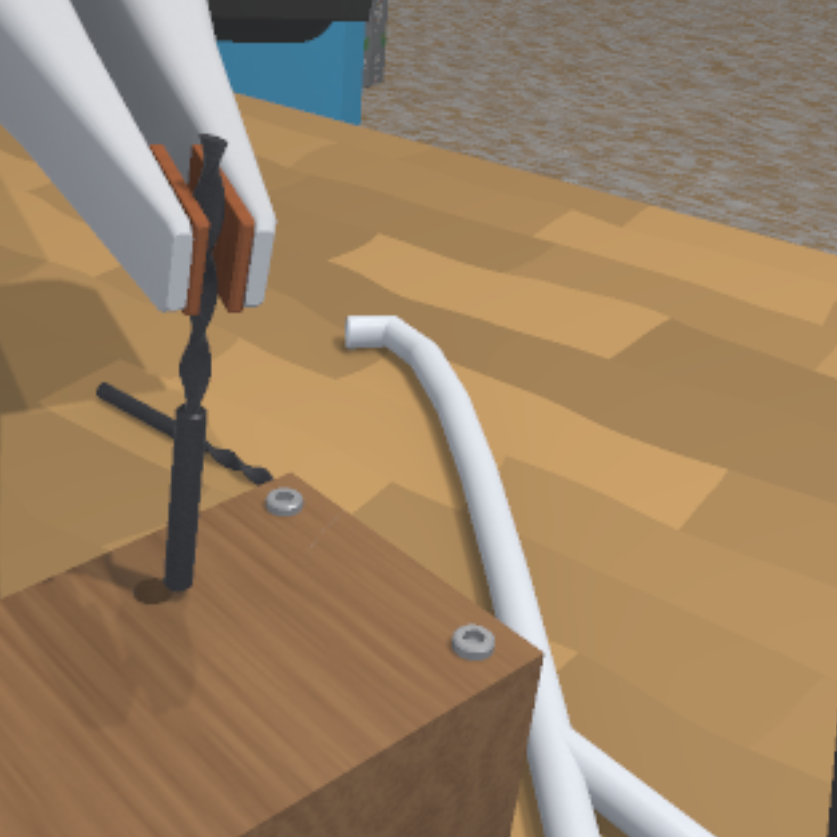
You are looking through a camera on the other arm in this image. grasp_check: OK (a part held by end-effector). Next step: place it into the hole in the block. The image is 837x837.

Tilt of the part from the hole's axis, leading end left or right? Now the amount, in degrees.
left, 6°
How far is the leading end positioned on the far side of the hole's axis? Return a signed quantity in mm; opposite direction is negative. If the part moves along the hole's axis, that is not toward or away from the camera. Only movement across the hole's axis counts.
-1
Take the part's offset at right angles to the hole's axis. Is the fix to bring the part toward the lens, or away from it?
Away from the lens, 1 mm.
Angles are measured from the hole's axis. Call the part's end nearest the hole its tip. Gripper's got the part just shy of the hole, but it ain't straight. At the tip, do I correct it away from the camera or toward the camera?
Away
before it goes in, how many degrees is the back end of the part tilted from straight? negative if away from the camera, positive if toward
-2°
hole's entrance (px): (153, 591)
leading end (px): (177, 584)
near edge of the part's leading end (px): (178, 593)
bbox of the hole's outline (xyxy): [132, 578, 174, 604]
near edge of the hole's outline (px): (154, 604)
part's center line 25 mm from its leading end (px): (193, 392)
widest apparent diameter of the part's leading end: 29 px
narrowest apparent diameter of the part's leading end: 17 px
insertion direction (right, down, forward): [0.00, 0.79, 0.61]
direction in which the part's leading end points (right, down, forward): [-0.10, 0.81, 0.57]
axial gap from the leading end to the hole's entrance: 1 mm
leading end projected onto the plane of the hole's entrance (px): (178, 594)
